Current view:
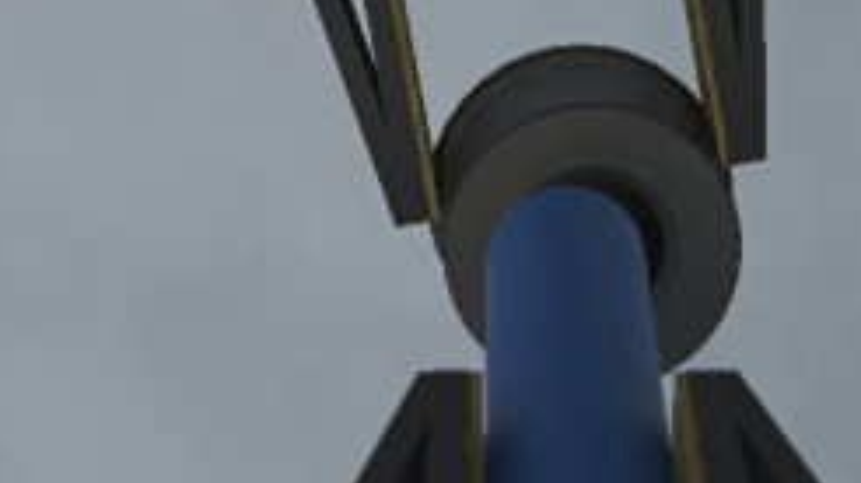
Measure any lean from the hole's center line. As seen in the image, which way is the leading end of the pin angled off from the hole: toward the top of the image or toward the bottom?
top
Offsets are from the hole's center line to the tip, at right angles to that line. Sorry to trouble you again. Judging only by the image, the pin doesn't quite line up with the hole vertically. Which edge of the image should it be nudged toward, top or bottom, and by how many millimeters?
Bottom, 5.2 mm
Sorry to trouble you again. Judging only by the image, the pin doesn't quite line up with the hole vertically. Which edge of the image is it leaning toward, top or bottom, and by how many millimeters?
Top, 5.2 mm
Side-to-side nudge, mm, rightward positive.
3.5 mm
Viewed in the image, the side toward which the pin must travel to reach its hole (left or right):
Right
